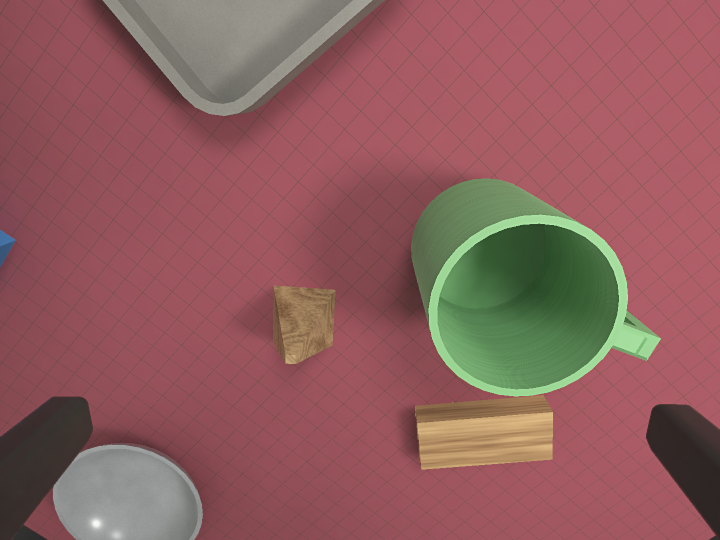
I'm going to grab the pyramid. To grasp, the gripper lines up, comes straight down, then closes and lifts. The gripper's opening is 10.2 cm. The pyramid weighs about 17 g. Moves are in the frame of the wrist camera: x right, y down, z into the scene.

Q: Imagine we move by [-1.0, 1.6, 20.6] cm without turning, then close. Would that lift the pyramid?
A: No

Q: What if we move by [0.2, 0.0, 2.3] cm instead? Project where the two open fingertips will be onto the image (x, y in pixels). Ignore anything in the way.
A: [153, 386] and [600, 392]
